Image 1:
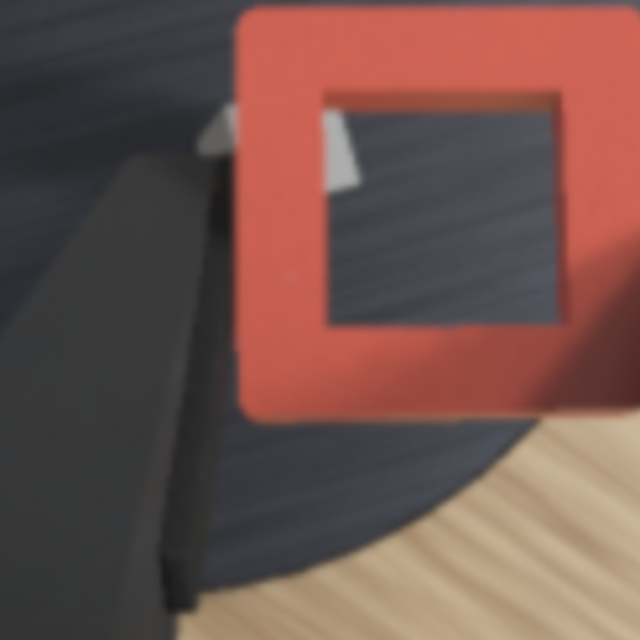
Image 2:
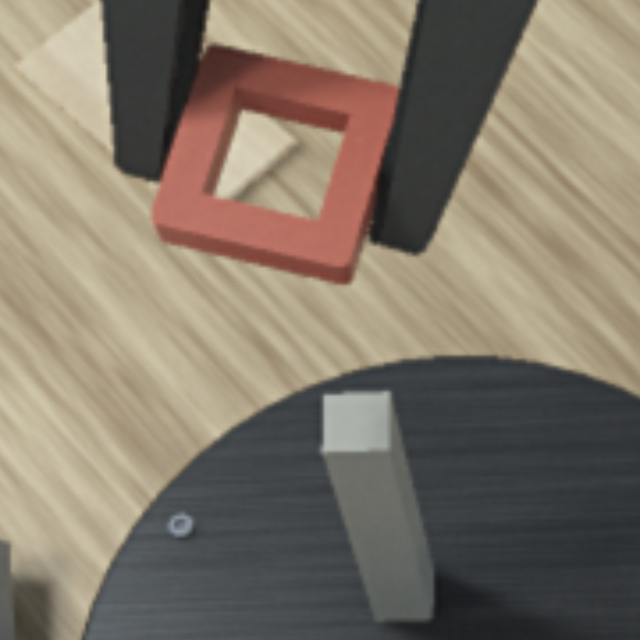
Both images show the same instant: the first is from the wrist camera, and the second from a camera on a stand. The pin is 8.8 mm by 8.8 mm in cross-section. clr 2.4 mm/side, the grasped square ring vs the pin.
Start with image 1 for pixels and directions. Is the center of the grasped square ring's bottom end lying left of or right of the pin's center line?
right
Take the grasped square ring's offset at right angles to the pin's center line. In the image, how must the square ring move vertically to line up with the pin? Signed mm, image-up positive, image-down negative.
+7 mm
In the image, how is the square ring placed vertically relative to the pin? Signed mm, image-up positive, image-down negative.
-7 mm
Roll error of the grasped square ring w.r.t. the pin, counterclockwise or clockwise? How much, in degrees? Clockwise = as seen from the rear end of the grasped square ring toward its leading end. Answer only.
clockwise, 16°
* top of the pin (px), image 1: (292, 145)
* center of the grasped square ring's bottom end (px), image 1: (440, 222)
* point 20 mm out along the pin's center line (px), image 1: (317, 131)
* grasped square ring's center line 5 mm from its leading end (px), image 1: (445, 208)
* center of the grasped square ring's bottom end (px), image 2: (281, 174)
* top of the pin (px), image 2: (356, 421)
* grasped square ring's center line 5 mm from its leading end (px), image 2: (276, 155)
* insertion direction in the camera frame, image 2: [0.07, 0.44, 0.89]
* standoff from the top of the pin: 45 mm
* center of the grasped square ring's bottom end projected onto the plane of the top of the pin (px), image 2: (337, 371)
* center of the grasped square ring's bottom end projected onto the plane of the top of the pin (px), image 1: (351, 230)
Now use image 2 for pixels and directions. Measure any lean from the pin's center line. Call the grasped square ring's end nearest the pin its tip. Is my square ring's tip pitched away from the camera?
Yes.
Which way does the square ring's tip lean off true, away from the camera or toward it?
Away
